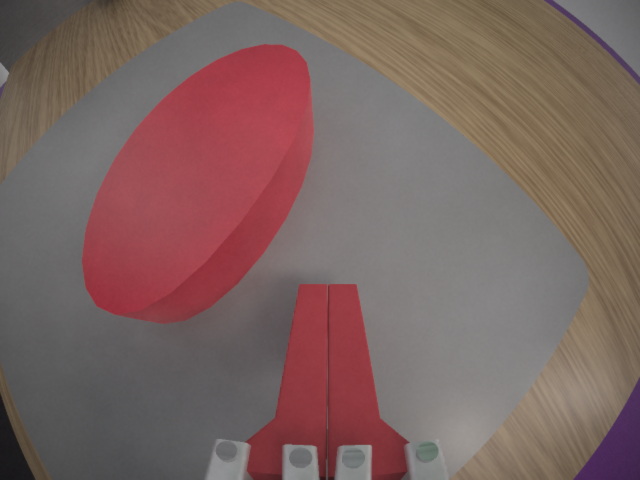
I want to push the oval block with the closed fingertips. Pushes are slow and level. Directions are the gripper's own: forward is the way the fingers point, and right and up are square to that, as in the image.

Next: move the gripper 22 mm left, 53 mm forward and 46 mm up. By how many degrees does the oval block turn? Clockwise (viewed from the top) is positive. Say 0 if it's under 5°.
-26

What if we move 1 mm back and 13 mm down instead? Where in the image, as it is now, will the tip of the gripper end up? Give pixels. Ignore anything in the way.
(327, 332)
